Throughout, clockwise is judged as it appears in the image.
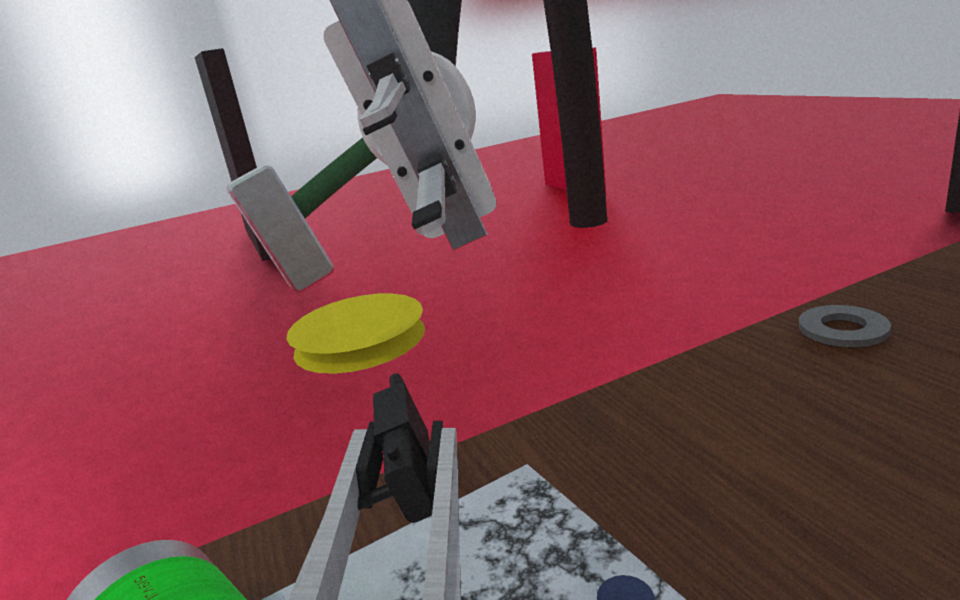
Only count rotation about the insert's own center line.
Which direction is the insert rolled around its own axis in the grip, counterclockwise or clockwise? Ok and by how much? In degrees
19 deg counterclockwise
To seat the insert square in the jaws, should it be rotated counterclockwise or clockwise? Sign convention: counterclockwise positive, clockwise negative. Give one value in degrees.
-19
